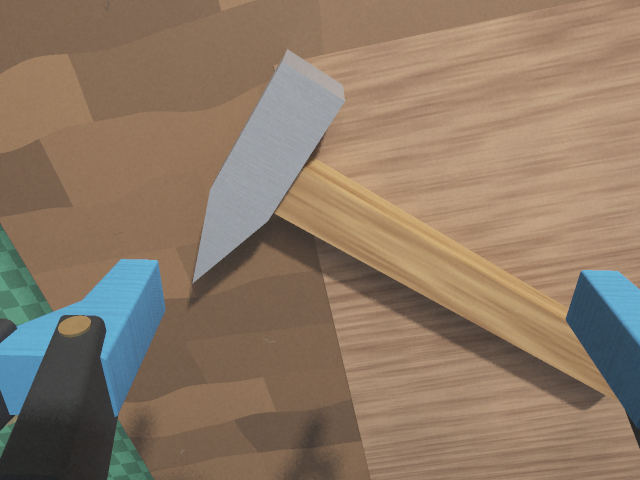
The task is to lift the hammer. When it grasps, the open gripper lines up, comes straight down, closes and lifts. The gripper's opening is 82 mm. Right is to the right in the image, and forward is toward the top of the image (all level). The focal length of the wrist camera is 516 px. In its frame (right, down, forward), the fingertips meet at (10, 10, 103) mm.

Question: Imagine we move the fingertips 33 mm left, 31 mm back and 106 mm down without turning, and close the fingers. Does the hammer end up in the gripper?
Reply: No.

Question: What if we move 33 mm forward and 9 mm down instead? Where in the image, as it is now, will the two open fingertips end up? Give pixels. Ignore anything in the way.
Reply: (149, 108) and (593, 119)

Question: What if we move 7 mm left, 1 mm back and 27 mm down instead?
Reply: (164, 229) and (497, 237)

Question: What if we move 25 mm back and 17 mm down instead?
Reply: (195, 330) and (520, 337)
